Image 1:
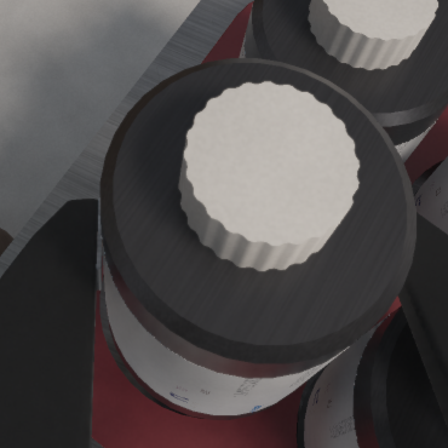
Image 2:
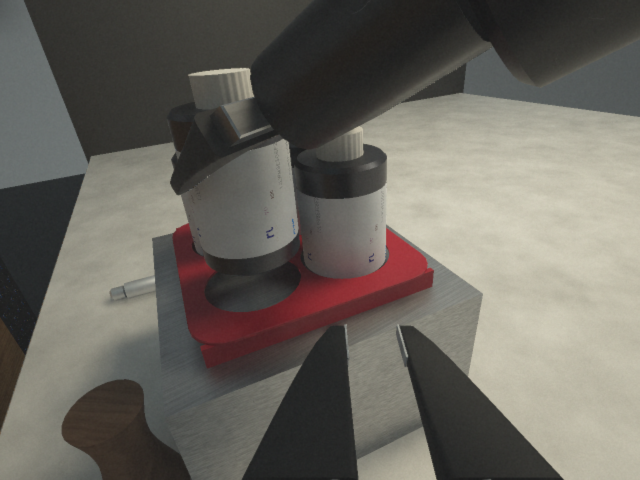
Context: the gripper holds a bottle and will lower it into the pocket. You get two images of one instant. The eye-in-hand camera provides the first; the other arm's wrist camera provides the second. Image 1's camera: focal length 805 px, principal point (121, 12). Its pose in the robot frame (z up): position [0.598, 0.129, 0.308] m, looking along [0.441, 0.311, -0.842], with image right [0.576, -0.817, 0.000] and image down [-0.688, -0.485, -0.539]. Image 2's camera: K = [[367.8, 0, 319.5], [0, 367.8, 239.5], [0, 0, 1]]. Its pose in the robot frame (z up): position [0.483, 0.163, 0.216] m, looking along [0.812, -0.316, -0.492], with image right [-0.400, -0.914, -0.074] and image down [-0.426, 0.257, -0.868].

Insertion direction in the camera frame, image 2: [0.07, 0.87, 0.49]
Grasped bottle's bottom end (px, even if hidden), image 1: (212, 302)
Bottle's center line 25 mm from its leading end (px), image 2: (245, 205)
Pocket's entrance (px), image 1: (204, 302)
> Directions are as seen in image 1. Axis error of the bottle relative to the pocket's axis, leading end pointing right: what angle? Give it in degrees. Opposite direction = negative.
0
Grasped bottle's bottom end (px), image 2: (253, 251)
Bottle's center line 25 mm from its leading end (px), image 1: (225, 272)
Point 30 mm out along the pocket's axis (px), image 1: (216, 268)
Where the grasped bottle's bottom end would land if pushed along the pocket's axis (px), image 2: (259, 282)
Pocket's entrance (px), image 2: (253, 280)
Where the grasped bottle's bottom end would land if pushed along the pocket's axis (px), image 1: (205, 321)
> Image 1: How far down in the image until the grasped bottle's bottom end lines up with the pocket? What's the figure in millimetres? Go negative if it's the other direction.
-4.5
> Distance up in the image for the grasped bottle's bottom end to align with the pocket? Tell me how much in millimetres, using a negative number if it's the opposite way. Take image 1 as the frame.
4.5
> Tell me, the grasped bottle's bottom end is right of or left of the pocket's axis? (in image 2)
Right
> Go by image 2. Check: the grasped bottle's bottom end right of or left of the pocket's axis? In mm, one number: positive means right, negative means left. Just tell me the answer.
3.1
